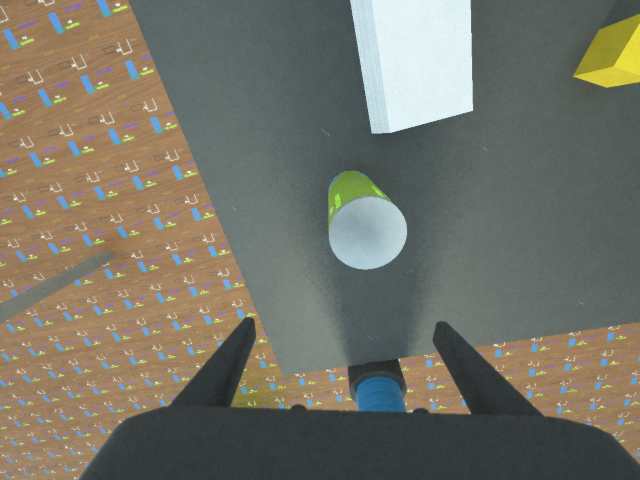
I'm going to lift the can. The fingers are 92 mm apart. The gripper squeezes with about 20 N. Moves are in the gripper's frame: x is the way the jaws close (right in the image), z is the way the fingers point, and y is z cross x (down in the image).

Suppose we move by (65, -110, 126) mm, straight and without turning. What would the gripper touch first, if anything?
Nothing

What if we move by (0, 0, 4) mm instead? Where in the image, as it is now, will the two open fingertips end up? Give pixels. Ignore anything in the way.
(257, 321) and (430, 325)

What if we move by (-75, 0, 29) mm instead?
(151, 292) and (295, 295)

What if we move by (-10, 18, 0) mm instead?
(240, 353) and (409, 357)

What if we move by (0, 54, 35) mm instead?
(275, 352) and (401, 355)
